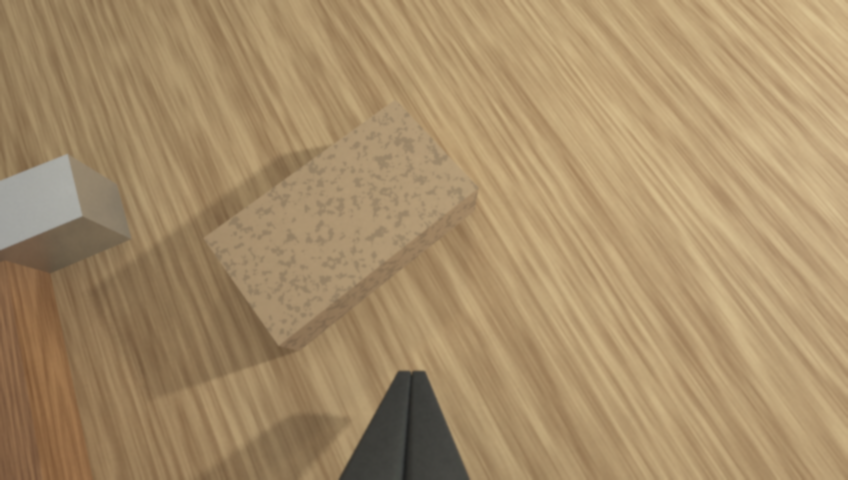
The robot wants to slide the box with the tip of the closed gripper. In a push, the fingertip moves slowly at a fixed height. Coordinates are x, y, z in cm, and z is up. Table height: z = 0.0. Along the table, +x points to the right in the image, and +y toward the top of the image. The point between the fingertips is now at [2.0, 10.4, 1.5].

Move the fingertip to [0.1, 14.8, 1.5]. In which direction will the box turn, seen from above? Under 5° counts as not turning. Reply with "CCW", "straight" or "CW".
straight

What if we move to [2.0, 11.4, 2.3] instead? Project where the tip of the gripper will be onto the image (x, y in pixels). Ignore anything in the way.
[410, 345]

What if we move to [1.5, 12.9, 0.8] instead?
[399, 304]

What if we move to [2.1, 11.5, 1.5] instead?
[413, 344]
